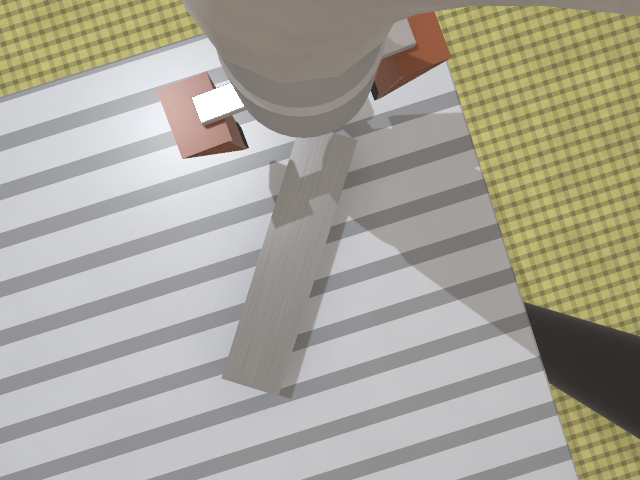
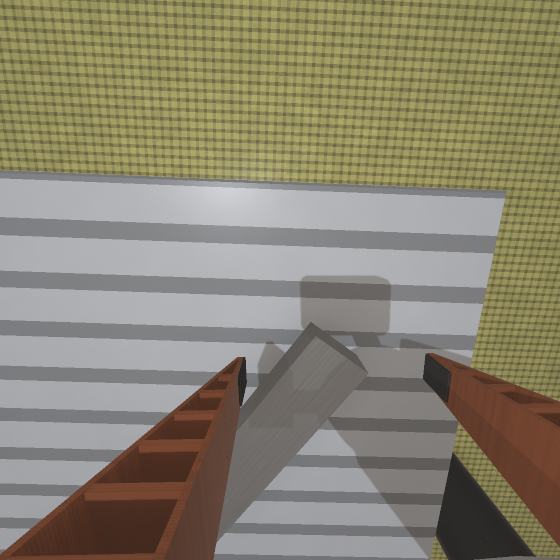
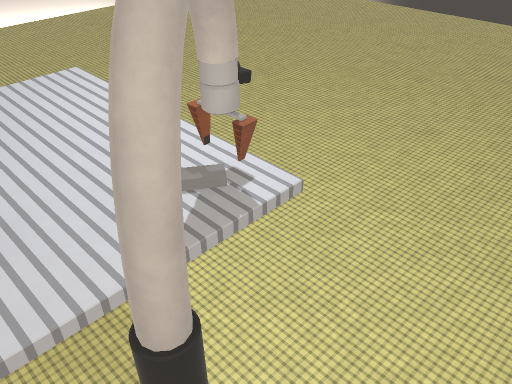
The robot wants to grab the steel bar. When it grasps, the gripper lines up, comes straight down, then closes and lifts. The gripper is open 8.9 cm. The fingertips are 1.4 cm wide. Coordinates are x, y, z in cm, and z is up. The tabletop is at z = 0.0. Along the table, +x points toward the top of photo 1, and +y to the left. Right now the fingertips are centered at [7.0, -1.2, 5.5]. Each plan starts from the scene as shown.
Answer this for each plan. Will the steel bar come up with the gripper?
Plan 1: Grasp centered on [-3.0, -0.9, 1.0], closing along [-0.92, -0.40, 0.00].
No.
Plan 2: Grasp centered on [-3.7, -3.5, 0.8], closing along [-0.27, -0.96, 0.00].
No.
